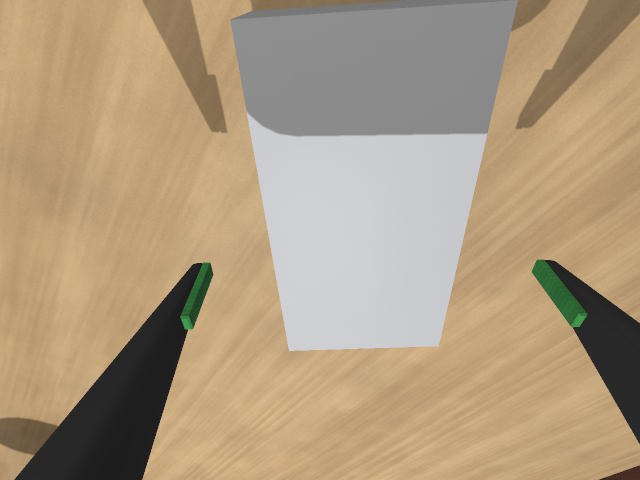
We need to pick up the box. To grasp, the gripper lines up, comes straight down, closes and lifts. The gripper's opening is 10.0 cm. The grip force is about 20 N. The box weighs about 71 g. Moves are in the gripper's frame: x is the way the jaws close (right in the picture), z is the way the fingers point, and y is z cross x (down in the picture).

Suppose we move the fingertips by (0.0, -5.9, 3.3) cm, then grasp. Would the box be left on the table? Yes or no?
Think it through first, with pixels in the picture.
Open fingertips: (202, 37) and (549, 31)
Their height above the table: 1.5 cm
Way in: clear.
The fingers overlap it by 1.8 cm from their tips.
Width at the pads: 6.6 cm
Once gripped, the pads press on it head-on.
Weight: about 71 g
Center of mass: (361, 208), 5.7 cm horizontally from the middle of where it's gripped
The pads can hold that.
Answer: No
